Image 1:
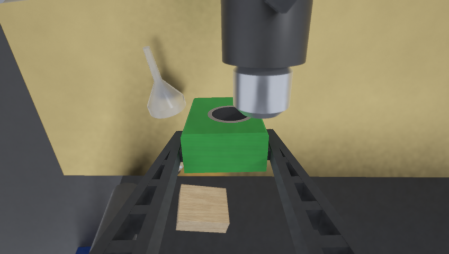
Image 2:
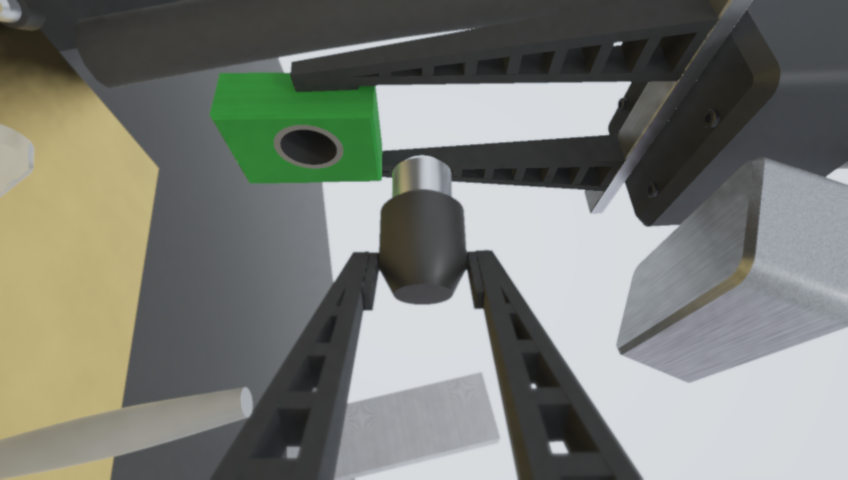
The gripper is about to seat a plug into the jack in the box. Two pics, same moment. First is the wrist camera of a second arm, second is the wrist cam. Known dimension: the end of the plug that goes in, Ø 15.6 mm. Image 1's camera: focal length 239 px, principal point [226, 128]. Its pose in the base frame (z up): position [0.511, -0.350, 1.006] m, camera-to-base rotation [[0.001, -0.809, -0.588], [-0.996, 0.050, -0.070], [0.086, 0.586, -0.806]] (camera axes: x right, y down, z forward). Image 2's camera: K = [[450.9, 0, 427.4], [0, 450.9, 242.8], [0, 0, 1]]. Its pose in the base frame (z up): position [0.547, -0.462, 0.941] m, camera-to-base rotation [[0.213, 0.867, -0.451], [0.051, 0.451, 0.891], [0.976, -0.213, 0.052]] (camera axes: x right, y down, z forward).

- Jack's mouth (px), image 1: [230, 113]
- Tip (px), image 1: [260, 111]
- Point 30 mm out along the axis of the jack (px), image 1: [229, 38]
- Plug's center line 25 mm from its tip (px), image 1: [265, 12]
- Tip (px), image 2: [421, 168]
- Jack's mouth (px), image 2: [309, 148]
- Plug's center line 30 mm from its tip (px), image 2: [423, 273]
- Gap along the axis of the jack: 13.4 mm
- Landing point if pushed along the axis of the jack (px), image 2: [420, 129]
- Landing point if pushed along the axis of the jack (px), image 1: [258, 152]

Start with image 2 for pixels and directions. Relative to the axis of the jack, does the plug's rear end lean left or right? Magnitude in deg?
Left, 1°

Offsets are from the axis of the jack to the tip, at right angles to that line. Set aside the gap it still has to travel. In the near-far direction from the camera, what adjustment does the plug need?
Move it farther from the camera.

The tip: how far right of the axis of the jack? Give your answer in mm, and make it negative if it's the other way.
31.0

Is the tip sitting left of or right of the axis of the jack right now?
Right
